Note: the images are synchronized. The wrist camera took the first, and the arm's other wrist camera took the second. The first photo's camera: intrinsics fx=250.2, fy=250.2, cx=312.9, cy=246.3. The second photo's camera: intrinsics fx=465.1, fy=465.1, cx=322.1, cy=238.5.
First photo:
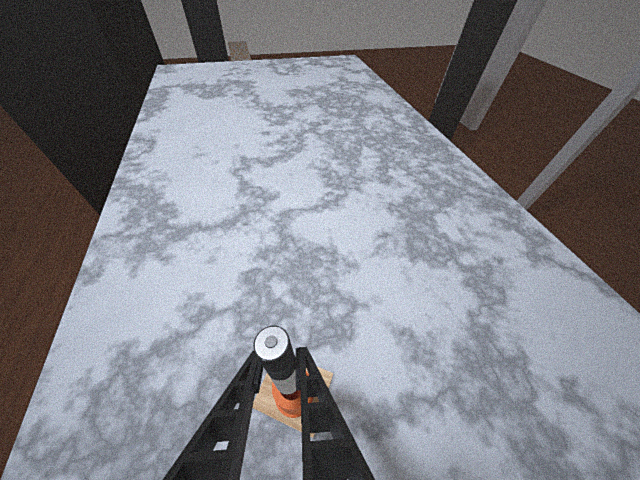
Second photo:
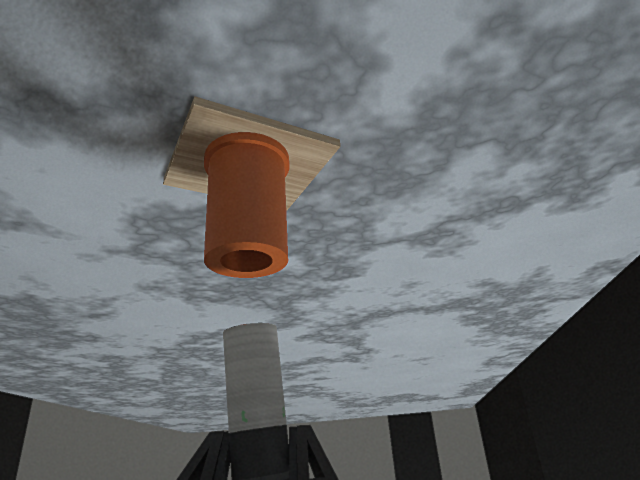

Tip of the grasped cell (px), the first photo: [288, 379]
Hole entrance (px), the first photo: [291, 386]
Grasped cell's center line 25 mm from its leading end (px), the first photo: [282, 367]
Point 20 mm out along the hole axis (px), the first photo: [290, 380]
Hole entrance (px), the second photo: [246, 261]
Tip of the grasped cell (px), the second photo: [249, 328]
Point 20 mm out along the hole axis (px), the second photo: [246, 313]
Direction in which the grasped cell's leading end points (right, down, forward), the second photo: [-0.14, -0.91, 0.38]
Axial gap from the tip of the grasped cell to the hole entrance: 25.7 mm
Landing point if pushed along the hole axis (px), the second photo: [250, 261]
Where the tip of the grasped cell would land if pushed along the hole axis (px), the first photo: [290, 386]
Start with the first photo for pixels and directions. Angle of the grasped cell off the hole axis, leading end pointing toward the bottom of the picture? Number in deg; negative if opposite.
4
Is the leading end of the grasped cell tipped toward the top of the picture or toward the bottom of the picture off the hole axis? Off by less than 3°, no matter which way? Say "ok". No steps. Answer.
Down
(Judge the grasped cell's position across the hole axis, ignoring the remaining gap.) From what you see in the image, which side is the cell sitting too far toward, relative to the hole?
The left
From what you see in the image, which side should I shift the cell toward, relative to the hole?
The right
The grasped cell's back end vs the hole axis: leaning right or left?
Left
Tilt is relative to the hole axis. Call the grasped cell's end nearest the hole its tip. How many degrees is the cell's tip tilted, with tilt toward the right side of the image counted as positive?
5°
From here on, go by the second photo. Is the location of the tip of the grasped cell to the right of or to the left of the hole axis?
Right
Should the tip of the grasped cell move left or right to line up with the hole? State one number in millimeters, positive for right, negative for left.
-1.3
